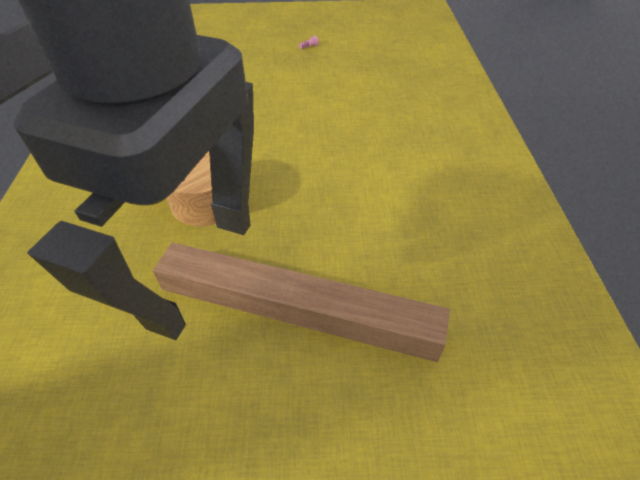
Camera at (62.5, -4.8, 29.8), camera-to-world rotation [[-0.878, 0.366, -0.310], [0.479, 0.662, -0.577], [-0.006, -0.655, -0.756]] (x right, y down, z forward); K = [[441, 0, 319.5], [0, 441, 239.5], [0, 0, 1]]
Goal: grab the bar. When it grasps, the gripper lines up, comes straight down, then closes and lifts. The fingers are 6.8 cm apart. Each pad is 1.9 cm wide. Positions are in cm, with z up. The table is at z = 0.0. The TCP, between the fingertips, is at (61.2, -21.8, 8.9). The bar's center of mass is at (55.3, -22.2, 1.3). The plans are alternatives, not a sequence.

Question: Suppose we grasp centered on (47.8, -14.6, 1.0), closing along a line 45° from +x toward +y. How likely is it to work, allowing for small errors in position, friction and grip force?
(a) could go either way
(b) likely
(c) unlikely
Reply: b

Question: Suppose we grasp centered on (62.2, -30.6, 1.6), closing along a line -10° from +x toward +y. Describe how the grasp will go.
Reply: It slips out as the fingers close.

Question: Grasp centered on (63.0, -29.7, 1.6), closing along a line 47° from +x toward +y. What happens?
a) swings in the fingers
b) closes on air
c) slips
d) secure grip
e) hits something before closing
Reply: d

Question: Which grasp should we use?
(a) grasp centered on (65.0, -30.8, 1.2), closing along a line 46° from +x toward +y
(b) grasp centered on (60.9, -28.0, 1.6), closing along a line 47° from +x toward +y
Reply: (b)

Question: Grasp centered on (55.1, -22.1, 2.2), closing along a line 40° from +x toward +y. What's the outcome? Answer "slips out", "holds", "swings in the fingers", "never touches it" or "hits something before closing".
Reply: holds

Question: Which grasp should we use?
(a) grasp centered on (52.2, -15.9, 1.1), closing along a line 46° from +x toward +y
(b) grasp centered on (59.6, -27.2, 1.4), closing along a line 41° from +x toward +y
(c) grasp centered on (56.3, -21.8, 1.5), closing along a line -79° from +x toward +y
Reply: (b)

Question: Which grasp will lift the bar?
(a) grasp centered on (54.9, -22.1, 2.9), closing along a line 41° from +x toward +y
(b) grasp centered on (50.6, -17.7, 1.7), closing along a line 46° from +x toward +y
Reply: (b)

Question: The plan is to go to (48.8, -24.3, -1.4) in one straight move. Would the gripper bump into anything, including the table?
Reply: Yes.
